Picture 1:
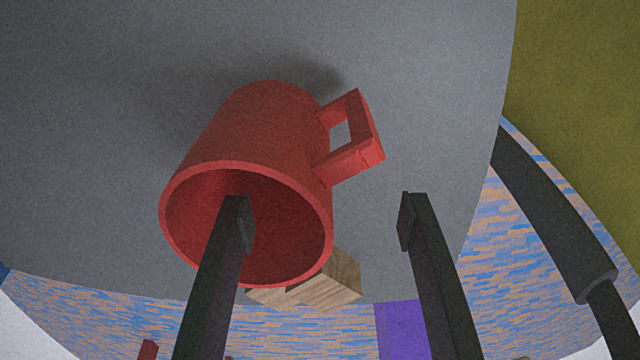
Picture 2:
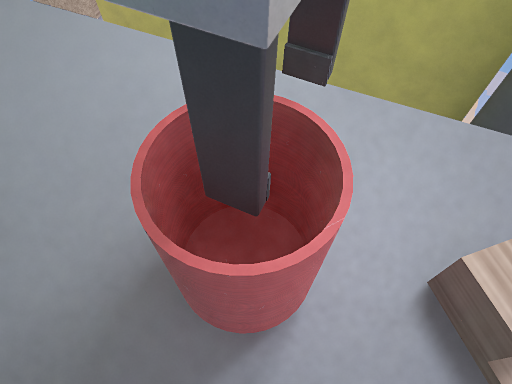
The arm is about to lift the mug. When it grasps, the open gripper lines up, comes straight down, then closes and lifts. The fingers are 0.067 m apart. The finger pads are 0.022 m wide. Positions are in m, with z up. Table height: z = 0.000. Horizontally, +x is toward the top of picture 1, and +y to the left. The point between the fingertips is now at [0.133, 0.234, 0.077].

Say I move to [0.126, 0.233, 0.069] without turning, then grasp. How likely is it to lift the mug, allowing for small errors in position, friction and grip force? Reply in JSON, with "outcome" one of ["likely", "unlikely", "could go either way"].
{"outcome": "likely"}

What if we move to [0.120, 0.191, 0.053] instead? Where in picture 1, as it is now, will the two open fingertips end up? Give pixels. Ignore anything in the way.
[342, 199] and [458, 196]

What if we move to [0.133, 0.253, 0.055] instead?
[224, 183] and [353, 181]
